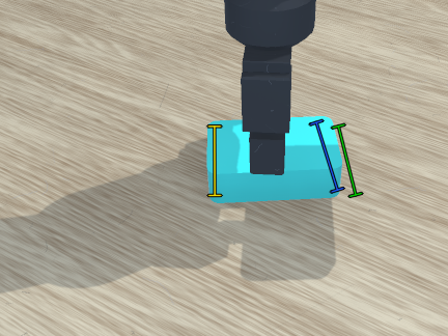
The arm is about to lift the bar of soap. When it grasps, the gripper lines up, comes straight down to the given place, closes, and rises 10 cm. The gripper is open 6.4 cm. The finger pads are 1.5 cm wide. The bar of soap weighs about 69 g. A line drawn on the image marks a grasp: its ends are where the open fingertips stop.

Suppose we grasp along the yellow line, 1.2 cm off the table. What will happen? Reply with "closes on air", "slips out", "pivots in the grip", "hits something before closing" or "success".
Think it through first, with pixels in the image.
Open fingertips: (214, 126) and (214, 195)
Way in: clear.
The fingers overlap it by 1.0 cm from their tips.
Width at the pads: 4.9 cm
Once gripped, the pads press on it head-on.
Weight: about 69 g
Center of mass: (272, 158), 3.5 cm horizontally from the middle of where it's gripped
The pads can hold that.
Answer: success
